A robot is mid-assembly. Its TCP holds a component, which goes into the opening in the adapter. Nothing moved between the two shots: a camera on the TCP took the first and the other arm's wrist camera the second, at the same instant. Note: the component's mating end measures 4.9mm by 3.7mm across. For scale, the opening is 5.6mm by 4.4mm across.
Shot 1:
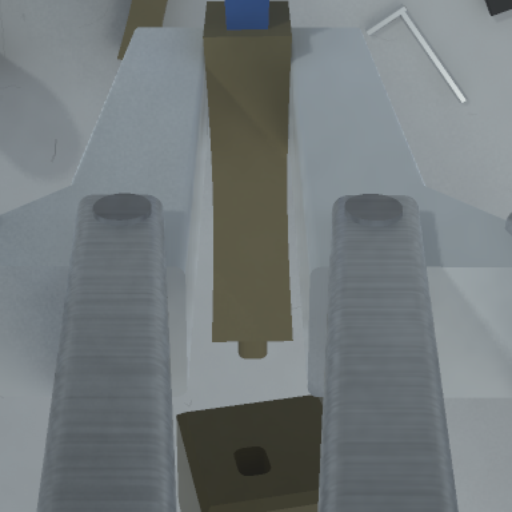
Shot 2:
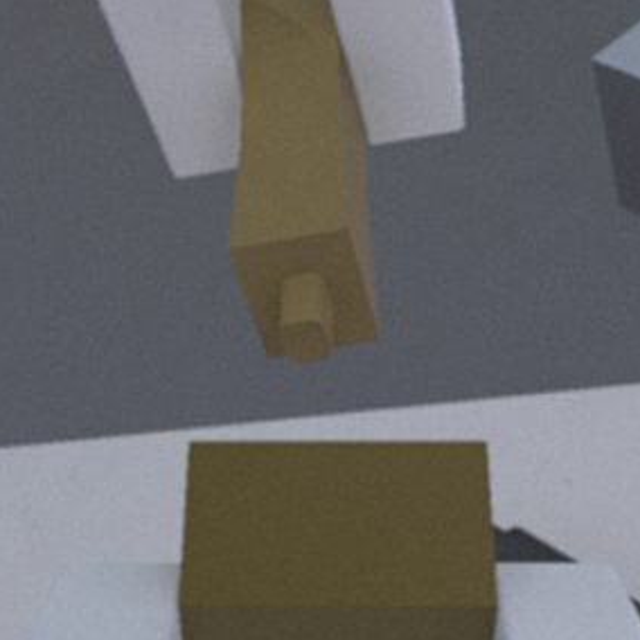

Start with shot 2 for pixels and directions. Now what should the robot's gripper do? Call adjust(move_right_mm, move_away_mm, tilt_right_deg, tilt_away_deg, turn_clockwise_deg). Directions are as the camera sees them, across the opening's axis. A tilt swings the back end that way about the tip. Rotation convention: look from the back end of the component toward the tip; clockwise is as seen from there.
adjust(-0.1, -0.1, 1, 0, -12)
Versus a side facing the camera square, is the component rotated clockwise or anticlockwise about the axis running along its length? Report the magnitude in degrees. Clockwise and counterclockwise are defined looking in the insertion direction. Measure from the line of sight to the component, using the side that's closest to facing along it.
clockwise, 13°
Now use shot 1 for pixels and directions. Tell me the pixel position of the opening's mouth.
(252, 461)
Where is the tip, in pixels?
(252, 348)
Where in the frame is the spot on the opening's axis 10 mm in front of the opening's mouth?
(252, 396)
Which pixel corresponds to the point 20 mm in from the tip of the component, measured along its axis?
(250, 207)
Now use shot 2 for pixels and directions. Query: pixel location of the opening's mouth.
(302, 503)
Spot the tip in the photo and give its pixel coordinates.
(306, 341)
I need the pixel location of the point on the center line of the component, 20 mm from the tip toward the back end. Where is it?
(305, 178)
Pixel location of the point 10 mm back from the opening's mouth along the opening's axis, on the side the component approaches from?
(304, 406)
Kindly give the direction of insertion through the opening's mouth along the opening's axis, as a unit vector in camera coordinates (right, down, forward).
[0.00, 0.78, -0.63]
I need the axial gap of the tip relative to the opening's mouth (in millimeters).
17.2 mm
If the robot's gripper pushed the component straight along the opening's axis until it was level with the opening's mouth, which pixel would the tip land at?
(304, 505)
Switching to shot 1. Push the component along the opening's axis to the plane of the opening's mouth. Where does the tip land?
(252, 460)
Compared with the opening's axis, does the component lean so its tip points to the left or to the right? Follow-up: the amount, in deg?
right, 1°
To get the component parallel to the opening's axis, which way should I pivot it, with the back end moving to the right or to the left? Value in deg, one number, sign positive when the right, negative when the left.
1
